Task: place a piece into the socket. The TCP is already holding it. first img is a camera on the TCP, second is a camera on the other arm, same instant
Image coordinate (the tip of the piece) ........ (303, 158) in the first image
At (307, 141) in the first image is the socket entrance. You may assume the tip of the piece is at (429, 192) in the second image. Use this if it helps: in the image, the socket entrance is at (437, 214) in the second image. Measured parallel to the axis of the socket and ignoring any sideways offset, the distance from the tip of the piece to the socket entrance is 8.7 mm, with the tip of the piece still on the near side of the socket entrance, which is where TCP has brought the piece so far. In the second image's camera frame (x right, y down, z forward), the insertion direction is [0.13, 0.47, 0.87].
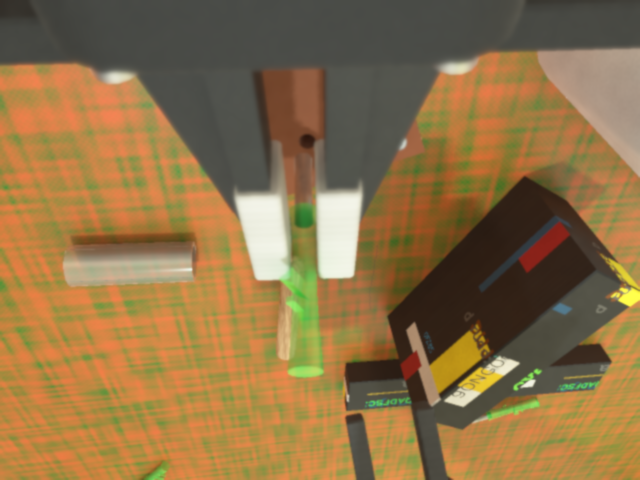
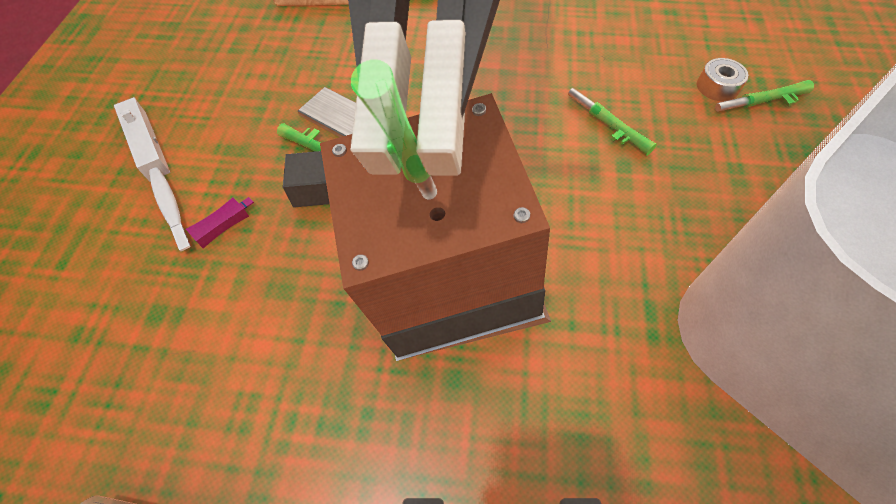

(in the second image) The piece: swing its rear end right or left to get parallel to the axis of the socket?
right

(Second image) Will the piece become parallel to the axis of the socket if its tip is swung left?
yes

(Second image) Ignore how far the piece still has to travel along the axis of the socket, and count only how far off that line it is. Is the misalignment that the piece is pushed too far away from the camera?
Yes

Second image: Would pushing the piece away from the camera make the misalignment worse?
Yes

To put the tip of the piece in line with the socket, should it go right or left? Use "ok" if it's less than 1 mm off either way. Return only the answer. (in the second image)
ok

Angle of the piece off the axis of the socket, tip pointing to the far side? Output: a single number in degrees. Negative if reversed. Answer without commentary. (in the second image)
15

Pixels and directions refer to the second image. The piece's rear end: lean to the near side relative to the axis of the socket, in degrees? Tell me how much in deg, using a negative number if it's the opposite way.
15
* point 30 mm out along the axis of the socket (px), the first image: (304, 222)
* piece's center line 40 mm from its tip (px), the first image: (305, 321)
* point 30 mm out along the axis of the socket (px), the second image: (415, 136)
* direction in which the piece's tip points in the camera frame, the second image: [0.13, 0.21, 0.97]
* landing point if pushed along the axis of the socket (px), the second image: (434, 211)
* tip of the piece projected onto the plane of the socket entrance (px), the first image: (304, 138)

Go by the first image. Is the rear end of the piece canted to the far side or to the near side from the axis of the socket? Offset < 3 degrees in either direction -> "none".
far side

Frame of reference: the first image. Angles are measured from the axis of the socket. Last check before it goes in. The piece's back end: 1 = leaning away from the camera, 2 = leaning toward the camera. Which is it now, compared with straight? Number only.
1
